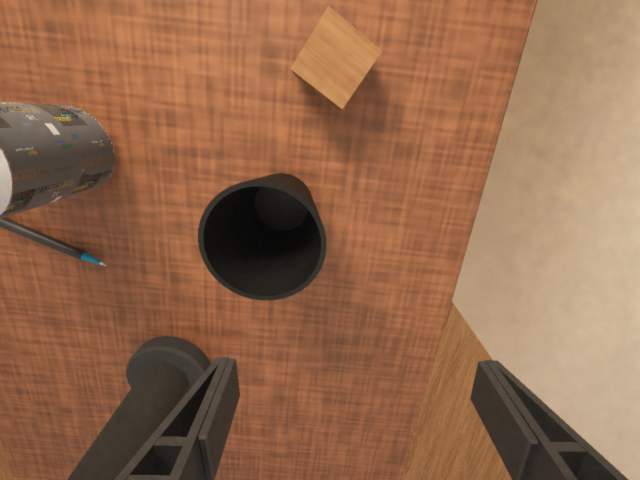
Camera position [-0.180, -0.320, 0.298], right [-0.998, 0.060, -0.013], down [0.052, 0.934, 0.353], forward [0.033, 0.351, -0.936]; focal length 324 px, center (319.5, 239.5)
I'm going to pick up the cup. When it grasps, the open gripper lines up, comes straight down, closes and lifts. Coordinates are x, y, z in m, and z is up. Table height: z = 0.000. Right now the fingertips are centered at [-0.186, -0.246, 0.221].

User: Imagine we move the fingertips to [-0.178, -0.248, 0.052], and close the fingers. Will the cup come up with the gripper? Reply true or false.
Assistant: true
